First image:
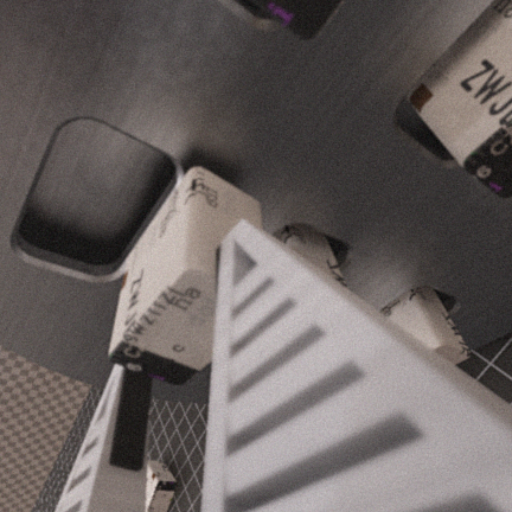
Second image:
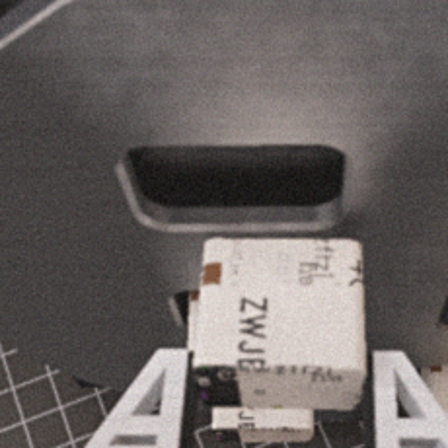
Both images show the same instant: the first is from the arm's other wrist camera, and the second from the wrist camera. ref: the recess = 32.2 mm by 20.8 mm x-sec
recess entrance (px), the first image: (94, 214)
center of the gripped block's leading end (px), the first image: (190, 234)
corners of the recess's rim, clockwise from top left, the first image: (69, 110), (189, 170), (110, 284), (8, 253)
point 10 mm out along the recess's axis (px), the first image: (92, 253)
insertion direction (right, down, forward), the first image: [-0.13, -0.79, 0.60]
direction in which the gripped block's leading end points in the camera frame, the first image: [0.01, -0.75, 0.66]
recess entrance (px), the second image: (238, 192)
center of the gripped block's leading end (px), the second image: (283, 265)
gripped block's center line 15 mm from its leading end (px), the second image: (281, 340)
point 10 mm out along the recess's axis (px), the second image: (237, 251)
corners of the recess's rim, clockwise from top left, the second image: (114, 150), (349, 148), (340, 227), (145, 229)
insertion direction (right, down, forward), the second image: [-0.01, -0.95, 0.32]
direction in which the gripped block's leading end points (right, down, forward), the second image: [0.01, -0.89, 0.46]
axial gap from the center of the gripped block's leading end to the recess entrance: 3.9 mm
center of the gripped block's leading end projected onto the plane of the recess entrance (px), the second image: (283, 244)
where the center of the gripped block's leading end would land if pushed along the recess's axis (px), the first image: (187, 220)
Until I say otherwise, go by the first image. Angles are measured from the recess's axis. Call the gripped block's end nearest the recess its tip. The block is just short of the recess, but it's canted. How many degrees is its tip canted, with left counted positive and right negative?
-9°
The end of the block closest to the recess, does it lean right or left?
It leans right.
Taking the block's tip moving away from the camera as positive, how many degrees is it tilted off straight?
4°
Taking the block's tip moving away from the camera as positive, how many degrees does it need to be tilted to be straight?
-4°
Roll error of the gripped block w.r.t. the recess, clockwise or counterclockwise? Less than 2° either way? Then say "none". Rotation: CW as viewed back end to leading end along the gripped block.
none
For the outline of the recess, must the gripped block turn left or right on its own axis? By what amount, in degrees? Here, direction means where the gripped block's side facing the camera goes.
0°
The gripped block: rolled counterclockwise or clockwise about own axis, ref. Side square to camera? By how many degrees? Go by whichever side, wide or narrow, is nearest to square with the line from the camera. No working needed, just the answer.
29° clockwise
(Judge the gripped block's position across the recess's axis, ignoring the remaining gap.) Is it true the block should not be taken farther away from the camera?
Yes
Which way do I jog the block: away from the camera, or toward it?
toward
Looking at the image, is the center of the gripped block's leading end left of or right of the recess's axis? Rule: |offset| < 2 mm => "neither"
right
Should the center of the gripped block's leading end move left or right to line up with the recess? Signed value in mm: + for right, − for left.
-17.0
